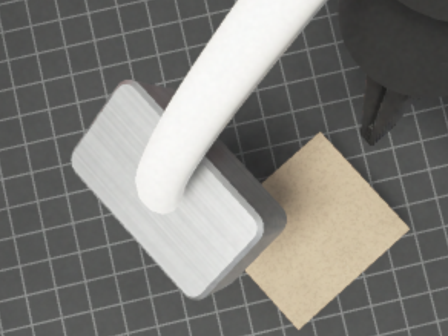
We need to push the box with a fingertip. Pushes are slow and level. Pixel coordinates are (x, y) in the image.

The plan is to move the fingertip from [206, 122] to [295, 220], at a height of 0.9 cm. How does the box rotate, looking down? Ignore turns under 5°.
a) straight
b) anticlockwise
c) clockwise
a
